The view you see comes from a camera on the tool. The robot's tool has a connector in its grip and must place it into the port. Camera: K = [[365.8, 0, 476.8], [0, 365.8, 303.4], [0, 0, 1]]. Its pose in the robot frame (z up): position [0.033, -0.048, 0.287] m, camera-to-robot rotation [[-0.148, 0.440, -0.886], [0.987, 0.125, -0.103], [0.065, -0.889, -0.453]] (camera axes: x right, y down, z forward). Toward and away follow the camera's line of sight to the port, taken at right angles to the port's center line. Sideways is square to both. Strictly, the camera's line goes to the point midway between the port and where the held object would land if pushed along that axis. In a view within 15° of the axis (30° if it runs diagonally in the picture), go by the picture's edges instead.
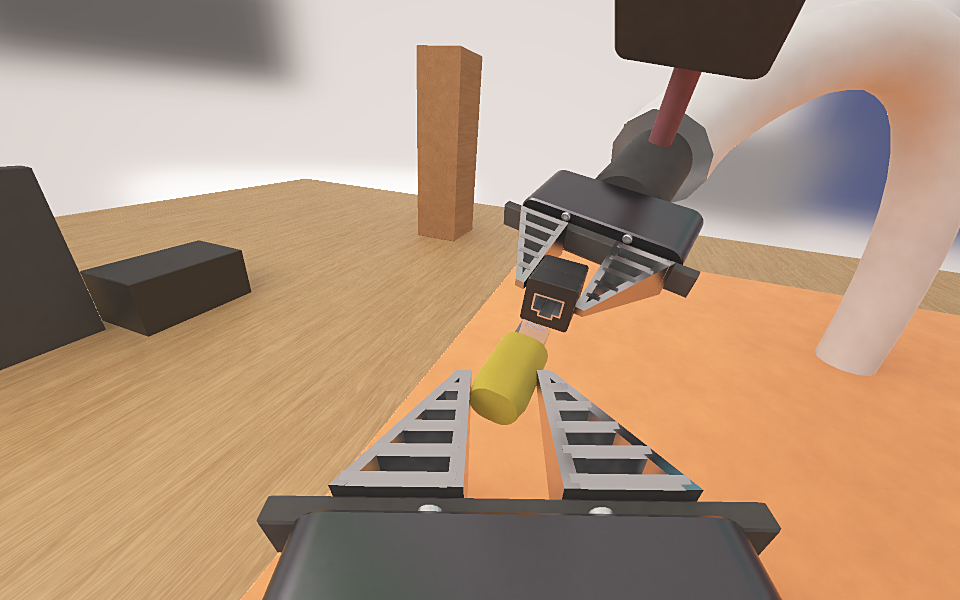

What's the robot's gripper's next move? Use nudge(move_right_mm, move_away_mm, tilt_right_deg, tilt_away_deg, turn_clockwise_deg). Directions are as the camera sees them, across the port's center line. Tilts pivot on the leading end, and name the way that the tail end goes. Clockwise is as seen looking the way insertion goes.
nudge(-0.4, -1.6, 0, 0, -4)

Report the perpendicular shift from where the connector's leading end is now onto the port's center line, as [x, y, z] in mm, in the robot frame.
[0.1, 0.1, 1.6]

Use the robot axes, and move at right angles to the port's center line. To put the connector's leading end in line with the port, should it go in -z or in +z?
+z

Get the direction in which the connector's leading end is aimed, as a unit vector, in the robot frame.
[-0.97, 0.25, 0.03]

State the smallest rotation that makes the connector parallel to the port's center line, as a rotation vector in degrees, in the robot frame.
[0, 0, 0]

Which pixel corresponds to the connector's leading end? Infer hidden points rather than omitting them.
(534, 330)

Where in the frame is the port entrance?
(547, 305)

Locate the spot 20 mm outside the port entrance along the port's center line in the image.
(535, 327)

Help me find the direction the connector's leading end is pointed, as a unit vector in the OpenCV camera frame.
[0.39, -0.42, 0.81]

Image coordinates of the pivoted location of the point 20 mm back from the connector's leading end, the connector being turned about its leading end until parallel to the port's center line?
(519, 357)
